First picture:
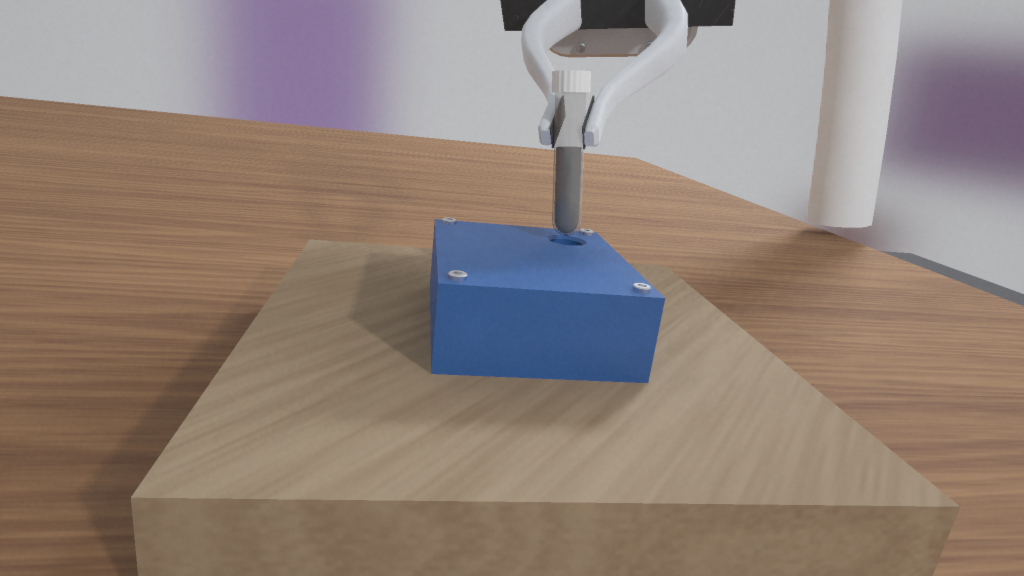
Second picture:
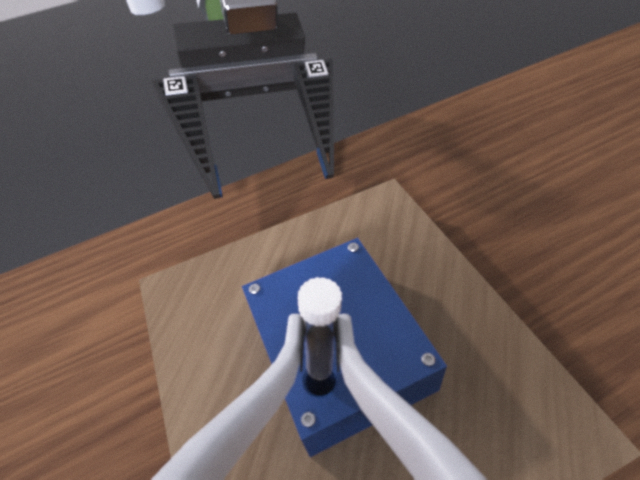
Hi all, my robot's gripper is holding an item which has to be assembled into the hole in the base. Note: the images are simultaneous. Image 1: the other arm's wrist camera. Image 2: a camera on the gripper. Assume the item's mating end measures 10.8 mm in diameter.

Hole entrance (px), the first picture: (566,240)
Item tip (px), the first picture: (566,235)
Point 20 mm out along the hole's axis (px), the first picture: (574,187)
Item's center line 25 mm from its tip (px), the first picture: (568,167)
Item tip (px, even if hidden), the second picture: (319,371)
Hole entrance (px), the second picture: (320,379)
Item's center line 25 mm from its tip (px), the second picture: (319,343)
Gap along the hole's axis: 2.5 mm
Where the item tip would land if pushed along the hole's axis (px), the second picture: (320,373)
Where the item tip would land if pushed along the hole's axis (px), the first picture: (565,241)

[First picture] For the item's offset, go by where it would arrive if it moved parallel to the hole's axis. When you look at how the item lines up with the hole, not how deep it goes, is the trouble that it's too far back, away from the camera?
No

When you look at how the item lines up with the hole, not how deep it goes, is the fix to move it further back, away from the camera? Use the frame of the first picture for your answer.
Yes

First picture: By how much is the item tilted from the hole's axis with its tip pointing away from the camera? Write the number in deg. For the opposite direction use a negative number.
-1

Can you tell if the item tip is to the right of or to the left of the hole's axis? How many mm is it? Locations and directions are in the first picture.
0.5 mm left

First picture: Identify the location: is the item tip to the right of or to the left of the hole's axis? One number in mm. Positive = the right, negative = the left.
-0.5

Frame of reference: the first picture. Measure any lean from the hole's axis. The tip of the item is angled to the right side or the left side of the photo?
It is angled to the right side.

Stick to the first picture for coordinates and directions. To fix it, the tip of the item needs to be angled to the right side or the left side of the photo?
It needs to be angled to the left side.
